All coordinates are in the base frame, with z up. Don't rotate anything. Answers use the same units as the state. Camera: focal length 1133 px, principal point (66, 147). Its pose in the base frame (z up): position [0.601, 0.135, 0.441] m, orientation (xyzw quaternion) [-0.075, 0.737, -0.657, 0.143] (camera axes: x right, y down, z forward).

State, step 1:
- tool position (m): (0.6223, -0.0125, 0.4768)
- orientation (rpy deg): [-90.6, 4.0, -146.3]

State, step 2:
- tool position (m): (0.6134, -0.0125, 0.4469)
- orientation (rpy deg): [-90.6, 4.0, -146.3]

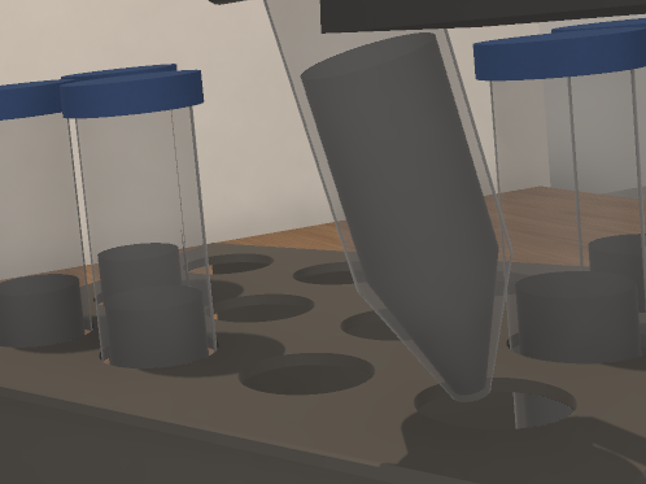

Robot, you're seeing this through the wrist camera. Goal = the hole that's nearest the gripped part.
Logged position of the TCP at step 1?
(0.6223, -0.0125, 0.4768)

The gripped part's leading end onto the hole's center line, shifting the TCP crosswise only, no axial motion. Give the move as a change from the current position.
(-0.0028, -0.0054, 0.0000)
